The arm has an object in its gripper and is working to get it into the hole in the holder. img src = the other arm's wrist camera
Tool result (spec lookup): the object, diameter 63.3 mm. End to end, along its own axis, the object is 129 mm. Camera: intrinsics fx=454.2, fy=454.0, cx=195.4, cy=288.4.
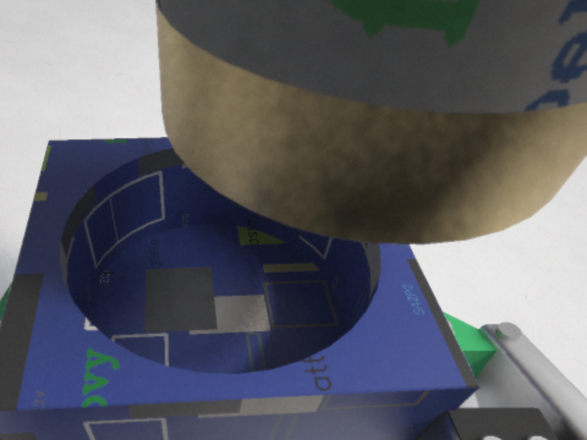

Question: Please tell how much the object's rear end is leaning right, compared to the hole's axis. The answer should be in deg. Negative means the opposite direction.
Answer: 0

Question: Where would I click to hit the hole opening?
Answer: [219, 233]

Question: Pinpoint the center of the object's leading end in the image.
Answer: [349, 119]

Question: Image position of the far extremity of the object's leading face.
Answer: [350, 45]

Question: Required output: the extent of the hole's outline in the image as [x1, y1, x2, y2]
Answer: [59, 144, 380, 373]

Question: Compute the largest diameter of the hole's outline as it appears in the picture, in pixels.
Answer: 321 px

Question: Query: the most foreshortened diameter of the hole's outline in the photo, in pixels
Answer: 229 px

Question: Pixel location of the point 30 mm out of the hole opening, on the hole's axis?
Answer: [227, 103]

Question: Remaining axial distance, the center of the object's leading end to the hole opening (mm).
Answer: 28.0 mm

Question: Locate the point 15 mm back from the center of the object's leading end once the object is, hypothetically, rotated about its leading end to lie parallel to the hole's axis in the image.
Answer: [377, 23]

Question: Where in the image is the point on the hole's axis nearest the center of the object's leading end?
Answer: [227, 115]

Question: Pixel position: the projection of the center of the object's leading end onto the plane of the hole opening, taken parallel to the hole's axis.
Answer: [315, 238]
